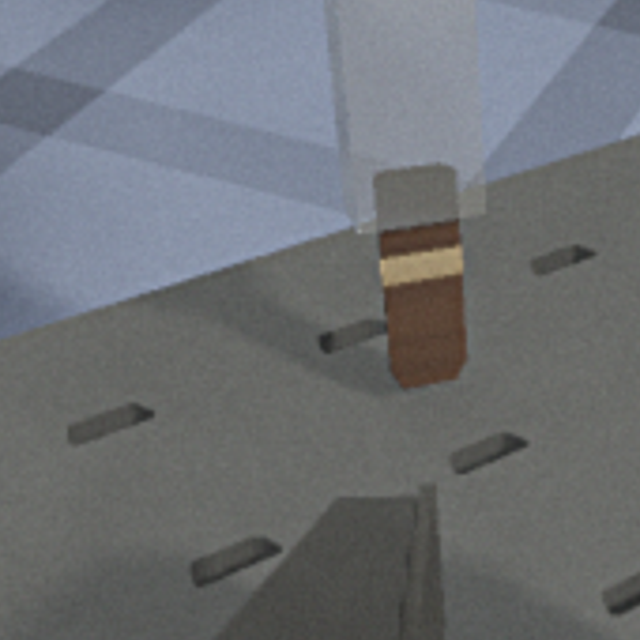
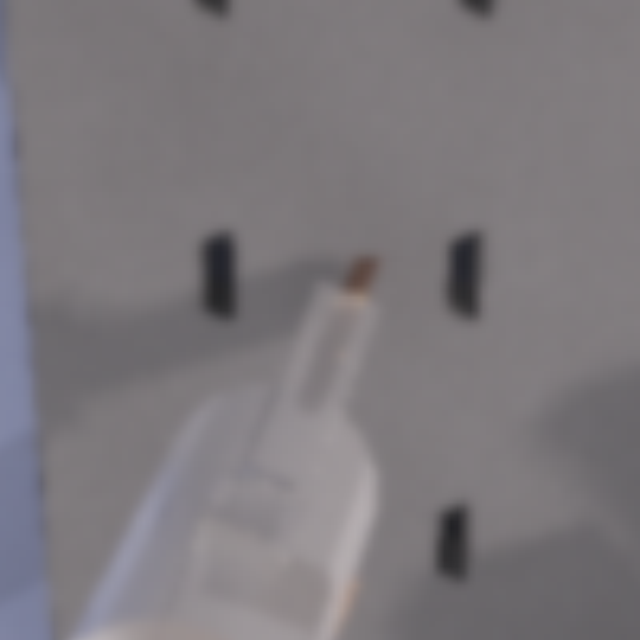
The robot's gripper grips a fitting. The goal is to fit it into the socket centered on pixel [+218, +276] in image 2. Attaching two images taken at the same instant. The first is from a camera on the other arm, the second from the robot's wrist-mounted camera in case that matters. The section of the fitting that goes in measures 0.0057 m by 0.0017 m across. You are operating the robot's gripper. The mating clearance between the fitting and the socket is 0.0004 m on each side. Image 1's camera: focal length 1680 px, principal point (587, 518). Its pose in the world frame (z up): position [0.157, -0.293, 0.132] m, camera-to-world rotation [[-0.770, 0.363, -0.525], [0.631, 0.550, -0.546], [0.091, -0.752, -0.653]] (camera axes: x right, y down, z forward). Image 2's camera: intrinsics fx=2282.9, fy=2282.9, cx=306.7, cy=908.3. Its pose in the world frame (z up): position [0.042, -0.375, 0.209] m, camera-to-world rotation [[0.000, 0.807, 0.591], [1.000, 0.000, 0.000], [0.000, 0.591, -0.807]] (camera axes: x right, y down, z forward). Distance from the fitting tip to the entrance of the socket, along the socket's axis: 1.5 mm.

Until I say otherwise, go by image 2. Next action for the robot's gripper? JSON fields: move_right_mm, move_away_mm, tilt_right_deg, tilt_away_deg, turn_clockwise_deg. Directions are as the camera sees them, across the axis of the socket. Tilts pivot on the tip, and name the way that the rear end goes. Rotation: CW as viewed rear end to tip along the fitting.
{"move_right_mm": -9.6, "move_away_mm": 0.3, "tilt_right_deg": 10, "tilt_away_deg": 0, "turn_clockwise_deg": -19}
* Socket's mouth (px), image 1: (353, 334)
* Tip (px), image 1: (428, 381)
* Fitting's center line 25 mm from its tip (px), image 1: (401, 35)
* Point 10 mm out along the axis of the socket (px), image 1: (353, 219)
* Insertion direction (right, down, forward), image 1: [-0.09, 0.75, 0.65]
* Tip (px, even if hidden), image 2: (358, 283)
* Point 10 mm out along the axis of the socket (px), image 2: (213, 333)
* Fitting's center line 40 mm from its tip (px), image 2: (244, 551)
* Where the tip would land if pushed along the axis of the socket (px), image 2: (358, 274)
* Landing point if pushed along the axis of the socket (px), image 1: (427, 398)
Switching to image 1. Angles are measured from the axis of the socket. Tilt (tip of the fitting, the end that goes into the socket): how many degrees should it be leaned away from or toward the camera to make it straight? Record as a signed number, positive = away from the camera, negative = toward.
8.3°
